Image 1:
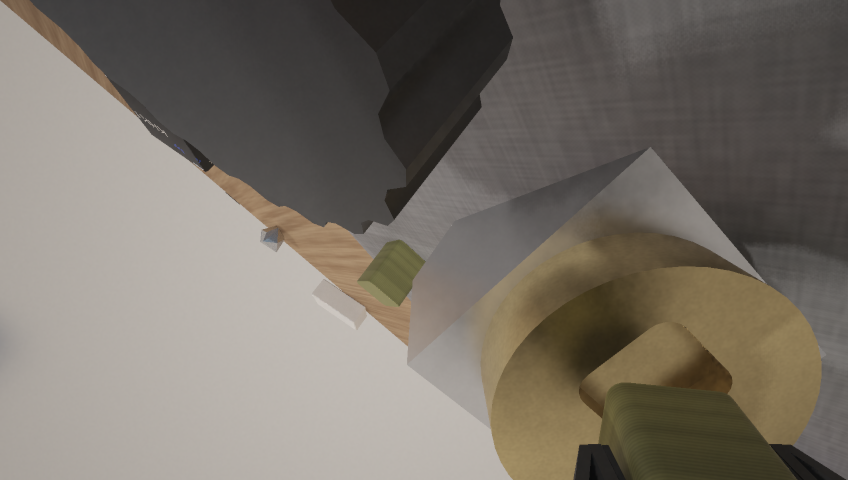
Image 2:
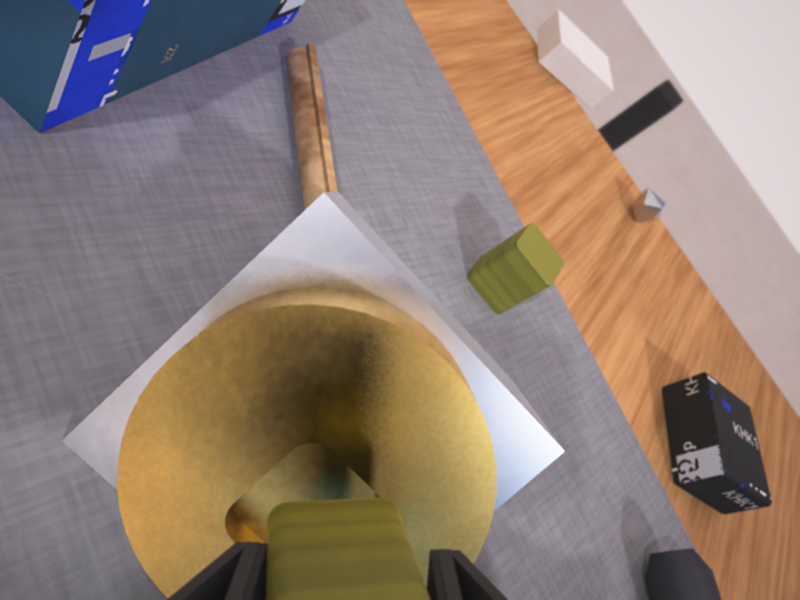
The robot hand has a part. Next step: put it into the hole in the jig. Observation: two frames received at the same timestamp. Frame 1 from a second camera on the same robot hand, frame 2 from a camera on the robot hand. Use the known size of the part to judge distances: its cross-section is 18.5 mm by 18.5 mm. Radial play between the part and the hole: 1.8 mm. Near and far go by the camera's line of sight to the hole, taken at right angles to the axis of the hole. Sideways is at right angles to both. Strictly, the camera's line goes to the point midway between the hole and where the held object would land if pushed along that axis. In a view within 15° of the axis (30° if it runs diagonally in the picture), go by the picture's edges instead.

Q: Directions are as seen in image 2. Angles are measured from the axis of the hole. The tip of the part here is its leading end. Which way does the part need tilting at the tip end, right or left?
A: Right
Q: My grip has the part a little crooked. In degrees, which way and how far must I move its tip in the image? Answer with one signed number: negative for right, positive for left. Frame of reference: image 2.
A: -10°
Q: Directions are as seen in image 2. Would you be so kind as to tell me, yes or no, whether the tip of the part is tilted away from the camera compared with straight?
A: No
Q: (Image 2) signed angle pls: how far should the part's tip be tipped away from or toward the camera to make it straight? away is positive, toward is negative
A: +3°
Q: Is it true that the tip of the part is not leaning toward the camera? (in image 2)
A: No
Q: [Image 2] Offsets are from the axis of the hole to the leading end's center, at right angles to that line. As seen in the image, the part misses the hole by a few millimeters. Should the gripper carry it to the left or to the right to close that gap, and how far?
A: To the left, 3.8 mm
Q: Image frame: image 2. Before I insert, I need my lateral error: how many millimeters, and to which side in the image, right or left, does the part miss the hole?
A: 3.8 mm, right
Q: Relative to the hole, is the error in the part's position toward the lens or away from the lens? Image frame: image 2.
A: Toward the lens
